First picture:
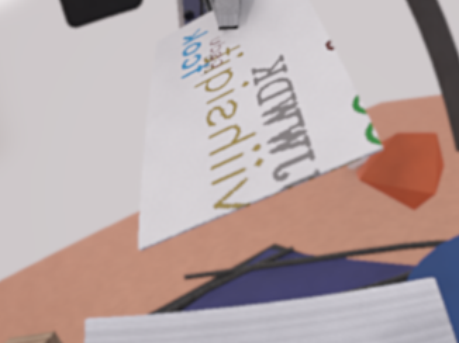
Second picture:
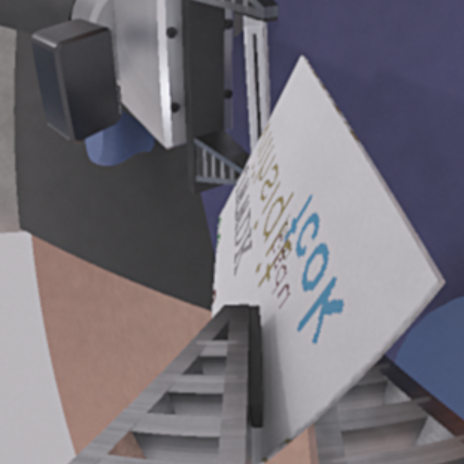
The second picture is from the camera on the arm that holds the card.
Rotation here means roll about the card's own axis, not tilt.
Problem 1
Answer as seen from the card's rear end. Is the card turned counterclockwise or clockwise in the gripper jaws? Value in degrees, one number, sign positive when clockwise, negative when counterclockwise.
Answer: 27.9

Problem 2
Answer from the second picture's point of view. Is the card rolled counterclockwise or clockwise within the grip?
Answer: Clockwise

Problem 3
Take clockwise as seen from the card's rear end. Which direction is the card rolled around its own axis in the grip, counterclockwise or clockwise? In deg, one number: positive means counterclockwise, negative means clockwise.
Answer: -27.9

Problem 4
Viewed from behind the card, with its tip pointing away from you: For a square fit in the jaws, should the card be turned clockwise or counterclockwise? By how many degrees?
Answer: 27.9 degrees counterclockwise
